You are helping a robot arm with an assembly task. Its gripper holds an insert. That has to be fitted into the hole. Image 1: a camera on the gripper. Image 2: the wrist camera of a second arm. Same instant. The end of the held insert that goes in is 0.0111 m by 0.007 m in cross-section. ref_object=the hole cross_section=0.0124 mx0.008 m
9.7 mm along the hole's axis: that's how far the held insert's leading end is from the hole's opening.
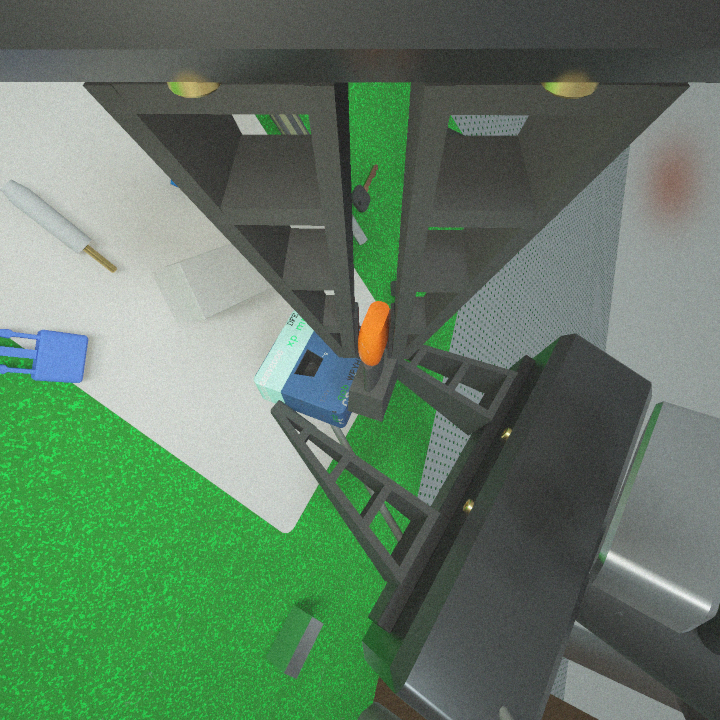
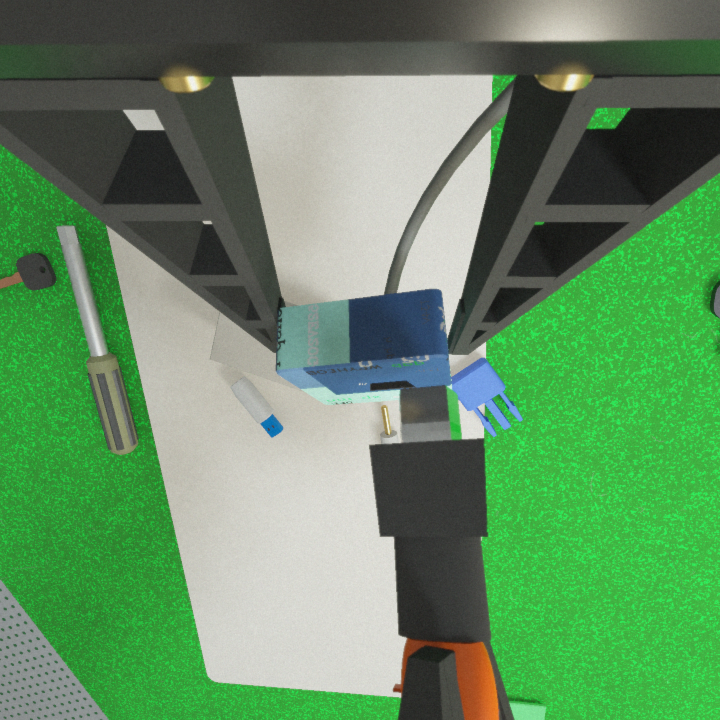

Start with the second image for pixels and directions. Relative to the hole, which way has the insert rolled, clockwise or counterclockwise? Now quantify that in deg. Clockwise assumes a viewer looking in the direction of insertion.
Counterclockwise, 3°
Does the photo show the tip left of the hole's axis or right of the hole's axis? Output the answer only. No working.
Right
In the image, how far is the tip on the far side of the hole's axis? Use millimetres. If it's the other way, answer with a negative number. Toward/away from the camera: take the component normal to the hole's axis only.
-33.3
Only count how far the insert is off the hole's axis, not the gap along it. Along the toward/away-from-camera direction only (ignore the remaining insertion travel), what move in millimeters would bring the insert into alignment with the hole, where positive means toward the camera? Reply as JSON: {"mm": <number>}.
{"mm": -33.3}
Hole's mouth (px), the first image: (309, 364)
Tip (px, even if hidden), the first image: (373, 404)
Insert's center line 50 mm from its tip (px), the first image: (375, 326)
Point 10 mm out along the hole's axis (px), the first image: (306, 352)
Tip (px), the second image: (425, 391)
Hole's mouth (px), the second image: (390, 385)
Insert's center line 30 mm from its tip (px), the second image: (438, 574)
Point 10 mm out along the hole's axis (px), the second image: (392, 423)
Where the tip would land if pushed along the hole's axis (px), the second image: (421, 340)
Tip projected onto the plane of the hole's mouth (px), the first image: (372, 414)
